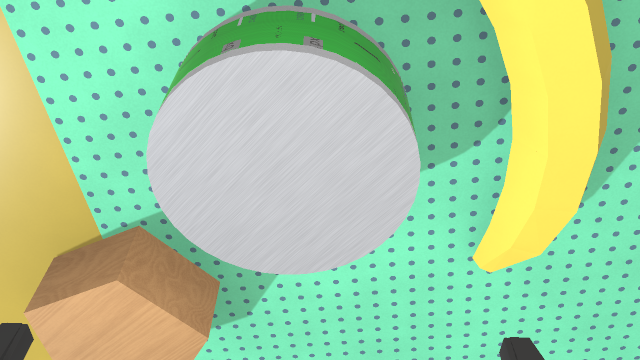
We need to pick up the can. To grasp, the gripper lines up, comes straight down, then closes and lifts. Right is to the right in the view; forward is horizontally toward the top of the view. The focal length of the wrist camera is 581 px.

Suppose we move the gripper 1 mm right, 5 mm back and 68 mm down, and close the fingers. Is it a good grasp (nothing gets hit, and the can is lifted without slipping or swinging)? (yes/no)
yes
